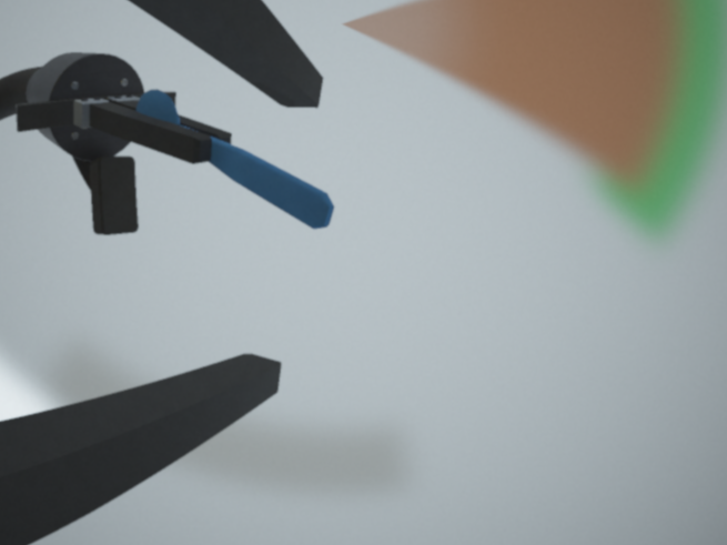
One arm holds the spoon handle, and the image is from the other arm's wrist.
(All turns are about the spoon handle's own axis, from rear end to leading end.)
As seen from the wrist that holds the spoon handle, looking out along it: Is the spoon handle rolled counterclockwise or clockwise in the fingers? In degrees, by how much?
Counterclockwise, 5°
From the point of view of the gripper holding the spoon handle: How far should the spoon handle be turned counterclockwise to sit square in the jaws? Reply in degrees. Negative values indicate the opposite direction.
-5
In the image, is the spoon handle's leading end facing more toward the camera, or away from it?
Toward
